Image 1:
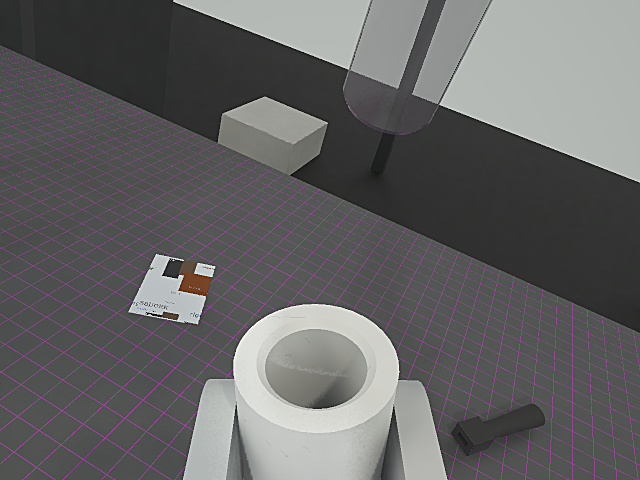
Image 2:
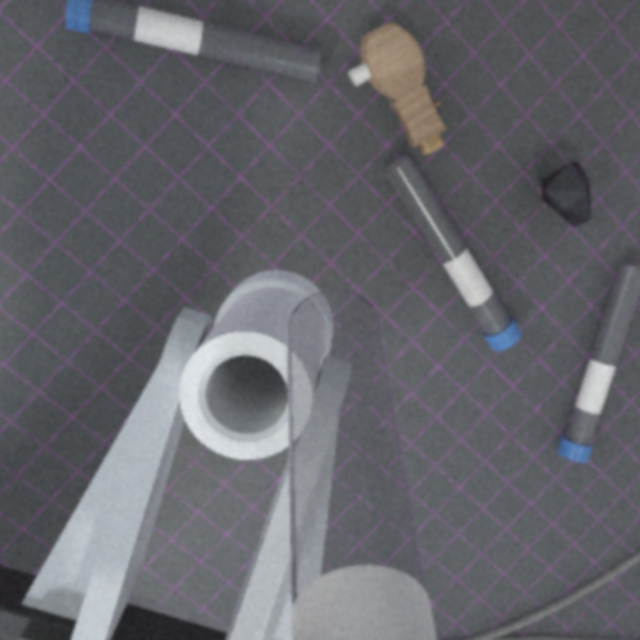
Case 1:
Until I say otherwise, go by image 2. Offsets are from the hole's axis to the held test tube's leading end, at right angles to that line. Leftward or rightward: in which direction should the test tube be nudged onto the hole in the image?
Leftward

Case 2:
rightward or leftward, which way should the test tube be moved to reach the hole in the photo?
leftward

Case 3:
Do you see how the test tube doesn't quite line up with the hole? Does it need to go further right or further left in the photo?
It needs to go further left.

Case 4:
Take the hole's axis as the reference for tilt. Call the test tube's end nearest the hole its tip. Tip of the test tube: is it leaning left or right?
Left.

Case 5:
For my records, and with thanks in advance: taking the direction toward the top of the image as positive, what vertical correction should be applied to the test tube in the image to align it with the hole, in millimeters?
-17.1 mm

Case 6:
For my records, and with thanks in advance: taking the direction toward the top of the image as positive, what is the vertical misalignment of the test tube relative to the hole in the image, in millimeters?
+17.1 mm

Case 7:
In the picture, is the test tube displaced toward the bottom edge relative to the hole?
No

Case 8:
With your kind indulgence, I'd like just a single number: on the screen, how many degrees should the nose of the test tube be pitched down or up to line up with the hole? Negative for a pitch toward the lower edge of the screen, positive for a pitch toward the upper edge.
-20.6°
